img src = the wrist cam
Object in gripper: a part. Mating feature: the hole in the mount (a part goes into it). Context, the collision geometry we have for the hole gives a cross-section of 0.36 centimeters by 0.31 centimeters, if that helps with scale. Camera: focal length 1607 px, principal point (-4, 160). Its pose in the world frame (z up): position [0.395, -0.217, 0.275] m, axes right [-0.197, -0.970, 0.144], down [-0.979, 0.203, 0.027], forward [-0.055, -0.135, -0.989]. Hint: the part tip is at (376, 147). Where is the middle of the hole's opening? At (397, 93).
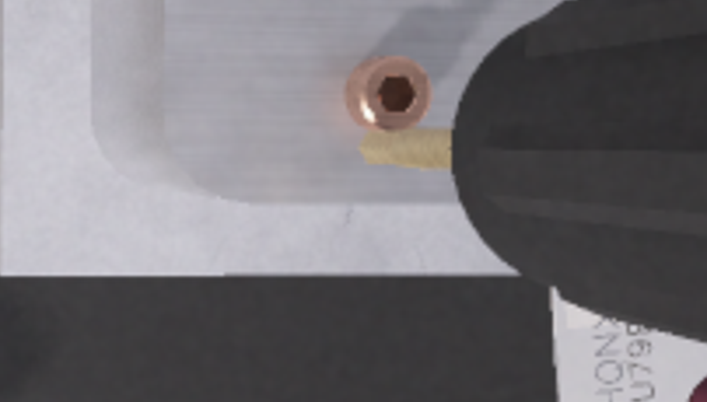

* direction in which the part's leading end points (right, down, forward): [-0.05, -0.01, 1.00]
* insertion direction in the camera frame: [-0.14, -0.03, 0.99]
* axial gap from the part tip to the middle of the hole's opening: 1.2 mm
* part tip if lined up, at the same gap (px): (403, 93)
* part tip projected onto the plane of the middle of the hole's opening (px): (370, 147)

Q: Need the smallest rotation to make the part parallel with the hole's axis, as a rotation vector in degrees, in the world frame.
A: [5, -2, 0]

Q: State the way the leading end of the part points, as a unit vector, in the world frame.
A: [-0.04, -0.09, -1.00]

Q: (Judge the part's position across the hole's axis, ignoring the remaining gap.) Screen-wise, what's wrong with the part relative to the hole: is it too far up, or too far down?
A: It's too far down on the screen.

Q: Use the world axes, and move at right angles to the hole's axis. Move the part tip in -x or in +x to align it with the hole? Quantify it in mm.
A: +x, 4.0 mm

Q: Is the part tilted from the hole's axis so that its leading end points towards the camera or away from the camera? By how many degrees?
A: away, 6 degrees

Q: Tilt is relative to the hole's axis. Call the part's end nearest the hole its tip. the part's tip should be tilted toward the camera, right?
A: yes

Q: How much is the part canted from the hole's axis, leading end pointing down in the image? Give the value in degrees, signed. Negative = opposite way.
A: 1

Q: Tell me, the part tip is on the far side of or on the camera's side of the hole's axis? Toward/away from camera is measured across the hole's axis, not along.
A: camera's side
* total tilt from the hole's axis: 6 degrees
